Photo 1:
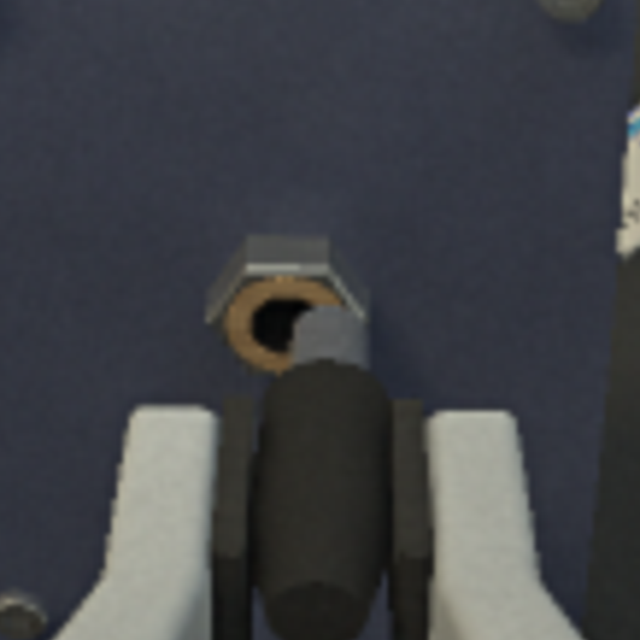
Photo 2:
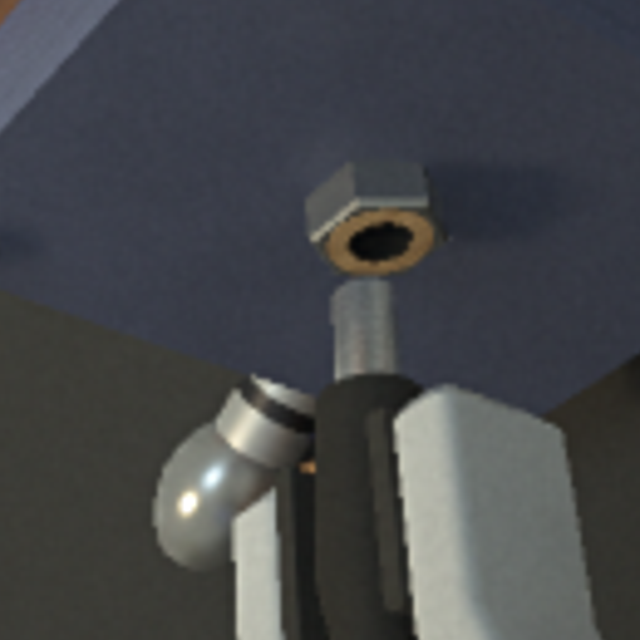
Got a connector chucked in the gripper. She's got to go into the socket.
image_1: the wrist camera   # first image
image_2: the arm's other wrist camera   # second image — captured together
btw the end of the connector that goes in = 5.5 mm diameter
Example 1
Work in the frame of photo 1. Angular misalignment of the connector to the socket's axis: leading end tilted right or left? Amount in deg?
right, 1°

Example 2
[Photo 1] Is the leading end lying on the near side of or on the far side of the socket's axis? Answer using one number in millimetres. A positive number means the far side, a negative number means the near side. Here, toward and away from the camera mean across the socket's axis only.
-6.3

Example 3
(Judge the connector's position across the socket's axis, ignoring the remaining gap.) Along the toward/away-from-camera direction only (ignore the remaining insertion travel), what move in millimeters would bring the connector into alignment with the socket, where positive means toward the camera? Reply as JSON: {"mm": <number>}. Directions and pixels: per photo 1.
{"mm": -6.3}

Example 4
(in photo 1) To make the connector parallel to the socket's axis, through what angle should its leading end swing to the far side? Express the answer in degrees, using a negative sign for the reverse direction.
-3

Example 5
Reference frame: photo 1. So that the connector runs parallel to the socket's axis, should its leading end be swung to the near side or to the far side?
near side

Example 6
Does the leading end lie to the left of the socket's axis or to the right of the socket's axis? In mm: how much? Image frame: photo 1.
right, 3.3 mm
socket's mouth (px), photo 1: x=287, y=325
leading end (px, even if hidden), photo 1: x=330, y=330
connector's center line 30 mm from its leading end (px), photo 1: x=318, y=580
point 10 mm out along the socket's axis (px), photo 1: x=284, y=398
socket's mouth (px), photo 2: x=380, y=242
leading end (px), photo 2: x=364, y=289
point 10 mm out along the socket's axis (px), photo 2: x=393, y=334
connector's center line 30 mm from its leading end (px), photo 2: x=377, y=623
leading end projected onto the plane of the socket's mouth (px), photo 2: x=353, y=200
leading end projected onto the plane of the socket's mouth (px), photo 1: x=330, y=263

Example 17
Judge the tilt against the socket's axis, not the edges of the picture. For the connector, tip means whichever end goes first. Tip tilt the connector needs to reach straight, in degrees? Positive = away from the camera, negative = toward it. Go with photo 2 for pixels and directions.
-2°

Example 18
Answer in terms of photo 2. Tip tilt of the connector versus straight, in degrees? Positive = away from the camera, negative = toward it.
+2°
